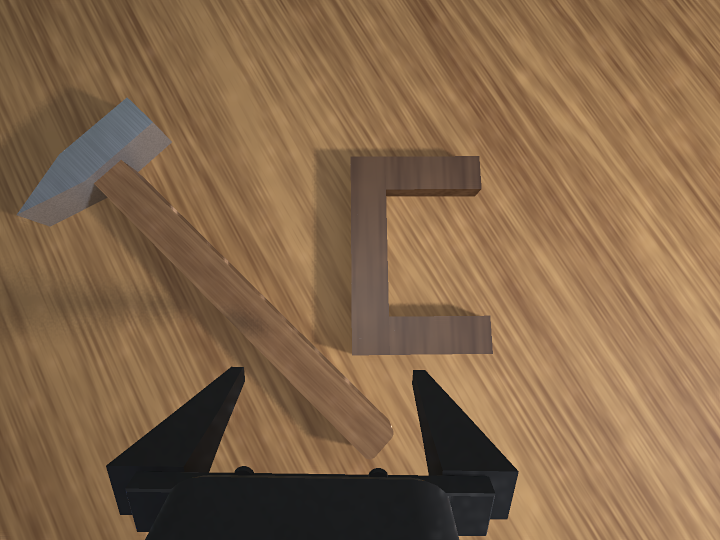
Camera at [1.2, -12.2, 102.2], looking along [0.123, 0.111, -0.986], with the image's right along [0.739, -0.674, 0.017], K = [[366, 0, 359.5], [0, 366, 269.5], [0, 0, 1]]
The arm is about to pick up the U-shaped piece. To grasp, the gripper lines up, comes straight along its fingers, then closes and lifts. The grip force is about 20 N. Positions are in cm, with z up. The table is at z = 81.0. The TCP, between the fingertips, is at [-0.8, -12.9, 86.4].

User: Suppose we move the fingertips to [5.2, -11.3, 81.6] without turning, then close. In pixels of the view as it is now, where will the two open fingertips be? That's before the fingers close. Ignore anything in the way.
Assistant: [333, 269] and [455, 272]

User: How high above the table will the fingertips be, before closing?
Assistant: 0.6 cm

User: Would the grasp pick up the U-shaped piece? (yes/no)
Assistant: yes
